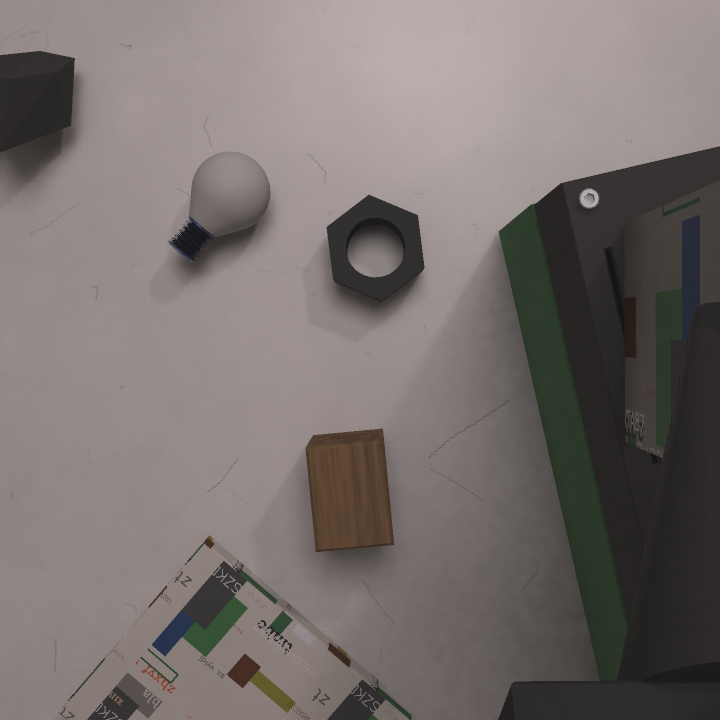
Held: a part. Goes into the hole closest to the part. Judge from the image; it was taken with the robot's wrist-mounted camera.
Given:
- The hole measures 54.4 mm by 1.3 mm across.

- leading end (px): [626, 332]
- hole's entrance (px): [632, 357]
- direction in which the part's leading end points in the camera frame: [0.01, -0.02, 1.00]
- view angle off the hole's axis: 17°
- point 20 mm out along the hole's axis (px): [659, 359]
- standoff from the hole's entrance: 0 mm
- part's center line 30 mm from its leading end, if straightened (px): [668, 332]
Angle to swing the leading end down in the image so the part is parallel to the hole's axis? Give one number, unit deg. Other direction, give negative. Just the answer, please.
0
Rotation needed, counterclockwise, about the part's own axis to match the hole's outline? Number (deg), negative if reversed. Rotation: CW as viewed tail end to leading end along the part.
12
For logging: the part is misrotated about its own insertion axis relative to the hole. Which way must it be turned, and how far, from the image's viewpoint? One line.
counterclockwise 12 degrees
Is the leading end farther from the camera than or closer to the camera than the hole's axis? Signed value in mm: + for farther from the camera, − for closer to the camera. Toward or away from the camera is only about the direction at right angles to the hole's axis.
-2
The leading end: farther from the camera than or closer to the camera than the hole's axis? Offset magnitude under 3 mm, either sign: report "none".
none
